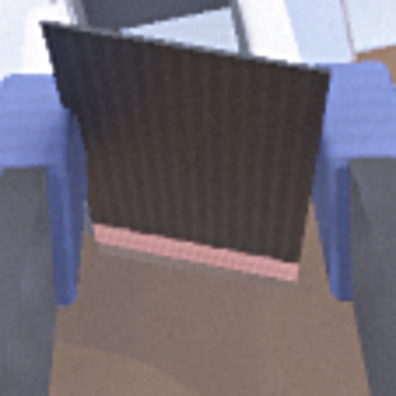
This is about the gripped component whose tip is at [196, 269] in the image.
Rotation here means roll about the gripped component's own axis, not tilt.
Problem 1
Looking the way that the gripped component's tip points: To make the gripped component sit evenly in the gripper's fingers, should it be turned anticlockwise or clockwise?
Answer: anticlockwise
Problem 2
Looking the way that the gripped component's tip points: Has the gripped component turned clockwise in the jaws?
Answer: yes
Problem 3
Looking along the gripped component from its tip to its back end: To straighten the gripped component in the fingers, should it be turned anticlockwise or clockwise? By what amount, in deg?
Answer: 13 degrees clockwise
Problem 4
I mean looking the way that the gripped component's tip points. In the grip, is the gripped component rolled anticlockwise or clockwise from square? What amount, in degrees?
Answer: 13 degrees clockwise
